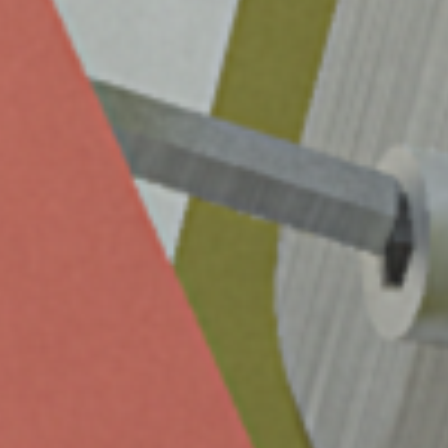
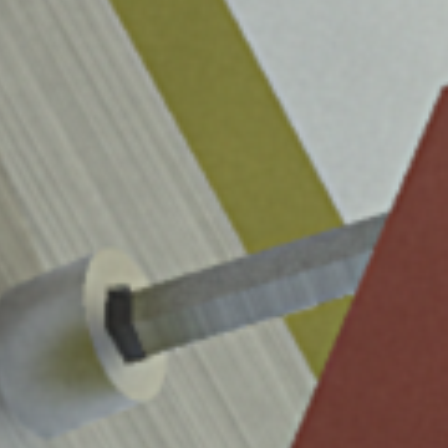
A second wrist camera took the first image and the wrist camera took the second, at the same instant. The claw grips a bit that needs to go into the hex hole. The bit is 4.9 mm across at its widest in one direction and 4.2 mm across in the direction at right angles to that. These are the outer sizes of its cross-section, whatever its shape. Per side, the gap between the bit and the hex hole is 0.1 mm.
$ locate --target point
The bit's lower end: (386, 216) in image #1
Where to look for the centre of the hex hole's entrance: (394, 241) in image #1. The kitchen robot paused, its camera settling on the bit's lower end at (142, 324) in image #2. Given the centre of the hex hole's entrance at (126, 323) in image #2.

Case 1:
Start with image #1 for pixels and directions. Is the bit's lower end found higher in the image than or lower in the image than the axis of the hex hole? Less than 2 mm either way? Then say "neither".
neither
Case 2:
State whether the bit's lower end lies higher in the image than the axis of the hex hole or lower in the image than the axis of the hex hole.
Higher
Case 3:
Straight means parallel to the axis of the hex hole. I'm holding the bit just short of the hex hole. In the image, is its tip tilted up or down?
Down
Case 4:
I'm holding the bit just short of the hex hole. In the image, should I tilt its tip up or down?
Up
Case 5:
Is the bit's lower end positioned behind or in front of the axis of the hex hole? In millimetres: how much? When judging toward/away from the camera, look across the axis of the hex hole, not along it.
0 mm
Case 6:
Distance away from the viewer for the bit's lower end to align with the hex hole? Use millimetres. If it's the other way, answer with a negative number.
0
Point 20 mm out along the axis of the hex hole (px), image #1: (39, 186)
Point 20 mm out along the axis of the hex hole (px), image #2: (399, 213)
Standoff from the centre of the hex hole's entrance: 0 mm
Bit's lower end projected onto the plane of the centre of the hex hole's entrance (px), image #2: (136, 326)
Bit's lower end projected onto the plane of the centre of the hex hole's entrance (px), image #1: (393, 217)
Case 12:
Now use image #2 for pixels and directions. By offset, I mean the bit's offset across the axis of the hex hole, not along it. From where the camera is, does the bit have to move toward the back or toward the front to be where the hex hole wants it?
front
